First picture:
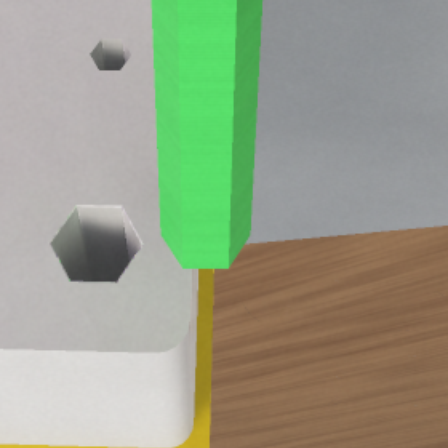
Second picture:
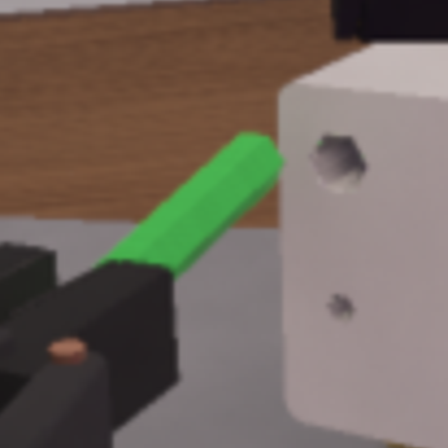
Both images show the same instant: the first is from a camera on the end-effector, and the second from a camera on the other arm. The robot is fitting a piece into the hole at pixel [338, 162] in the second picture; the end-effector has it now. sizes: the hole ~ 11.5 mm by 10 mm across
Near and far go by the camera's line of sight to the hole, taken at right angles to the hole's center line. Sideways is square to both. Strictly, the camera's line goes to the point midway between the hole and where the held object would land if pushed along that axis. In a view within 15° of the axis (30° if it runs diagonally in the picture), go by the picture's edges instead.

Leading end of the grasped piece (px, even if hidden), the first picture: x=205, y=238
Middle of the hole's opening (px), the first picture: x=96, y=243
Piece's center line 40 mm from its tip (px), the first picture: x=206, y=13
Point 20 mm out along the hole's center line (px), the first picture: x=82, y=176
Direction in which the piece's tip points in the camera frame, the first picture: [0.00, 0.68, 0.73]
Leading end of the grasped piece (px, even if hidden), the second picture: x=260, y=156
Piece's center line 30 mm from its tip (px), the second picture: x=176, y=235
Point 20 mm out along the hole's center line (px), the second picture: x=284, y=193
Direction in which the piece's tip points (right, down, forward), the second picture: [0.53, -0.42, 0.74]
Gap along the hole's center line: 4 mm
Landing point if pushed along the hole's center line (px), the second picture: x=270, y=151
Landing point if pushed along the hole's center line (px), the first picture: x=205, y=250
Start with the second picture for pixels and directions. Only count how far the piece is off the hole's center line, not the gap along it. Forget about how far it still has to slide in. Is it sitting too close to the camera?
No
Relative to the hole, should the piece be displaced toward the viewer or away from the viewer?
Toward the viewer
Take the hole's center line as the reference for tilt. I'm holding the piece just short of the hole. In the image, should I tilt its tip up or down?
Down
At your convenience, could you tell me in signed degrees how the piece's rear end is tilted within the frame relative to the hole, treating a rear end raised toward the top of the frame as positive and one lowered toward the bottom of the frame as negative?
-10°
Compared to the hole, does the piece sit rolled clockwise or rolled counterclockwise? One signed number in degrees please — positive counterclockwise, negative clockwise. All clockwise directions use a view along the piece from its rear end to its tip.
+1
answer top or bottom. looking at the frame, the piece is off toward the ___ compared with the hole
top
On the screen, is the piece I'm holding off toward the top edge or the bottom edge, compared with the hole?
top
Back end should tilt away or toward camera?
toward
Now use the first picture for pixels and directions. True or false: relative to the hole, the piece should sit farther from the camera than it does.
True
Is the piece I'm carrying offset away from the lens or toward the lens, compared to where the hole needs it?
It's offset toward the lens.
